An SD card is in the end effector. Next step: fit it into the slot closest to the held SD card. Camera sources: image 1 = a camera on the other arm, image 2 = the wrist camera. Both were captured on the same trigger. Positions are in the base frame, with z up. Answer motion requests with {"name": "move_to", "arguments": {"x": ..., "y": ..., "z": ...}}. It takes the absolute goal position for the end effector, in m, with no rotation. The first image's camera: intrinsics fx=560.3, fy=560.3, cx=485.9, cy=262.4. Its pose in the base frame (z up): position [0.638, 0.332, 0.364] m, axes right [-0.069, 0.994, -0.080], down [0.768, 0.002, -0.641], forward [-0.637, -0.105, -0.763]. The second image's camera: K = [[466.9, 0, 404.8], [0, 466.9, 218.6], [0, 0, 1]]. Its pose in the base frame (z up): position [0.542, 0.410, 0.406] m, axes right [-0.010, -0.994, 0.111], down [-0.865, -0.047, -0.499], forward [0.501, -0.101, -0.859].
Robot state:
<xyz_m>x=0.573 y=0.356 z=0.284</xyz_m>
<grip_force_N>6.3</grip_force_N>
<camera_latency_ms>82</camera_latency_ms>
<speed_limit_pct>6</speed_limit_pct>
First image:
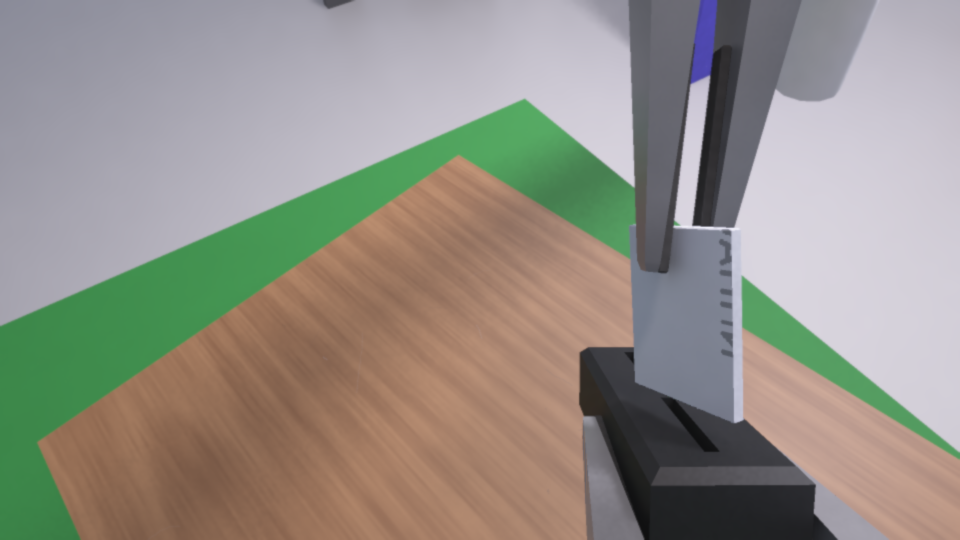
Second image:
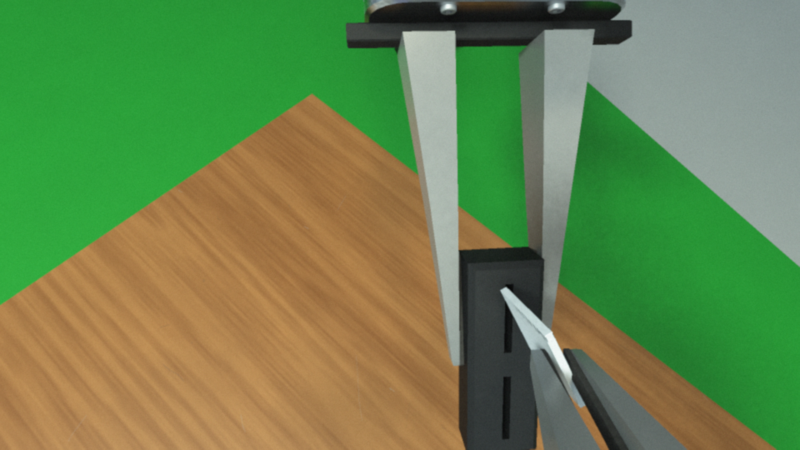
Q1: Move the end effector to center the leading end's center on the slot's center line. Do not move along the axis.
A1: {"name": "move_to", "arguments": {"x": 0.571, "y": 0.357, "z": 0.282}}
